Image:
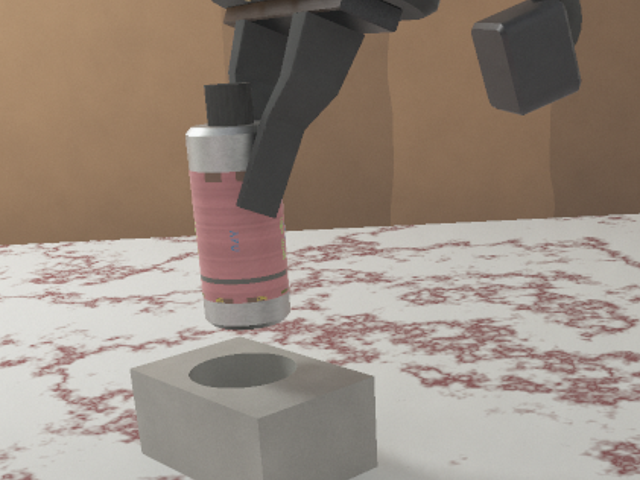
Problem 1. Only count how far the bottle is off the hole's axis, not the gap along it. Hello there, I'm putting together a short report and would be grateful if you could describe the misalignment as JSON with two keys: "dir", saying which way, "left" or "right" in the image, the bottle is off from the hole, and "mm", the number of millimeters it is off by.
{"dir": "right", "mm": 3.4}
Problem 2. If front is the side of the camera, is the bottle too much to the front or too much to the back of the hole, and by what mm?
Too much to the back, 2.8 mm.
